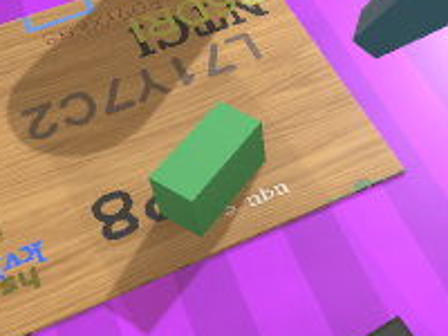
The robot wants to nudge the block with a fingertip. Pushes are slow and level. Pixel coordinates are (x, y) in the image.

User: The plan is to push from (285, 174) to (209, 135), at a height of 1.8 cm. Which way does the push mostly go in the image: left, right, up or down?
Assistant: left

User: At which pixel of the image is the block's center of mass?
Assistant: (210, 168)

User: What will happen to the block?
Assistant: It slides, and turns counterclockwise by about 45° (seen from above).
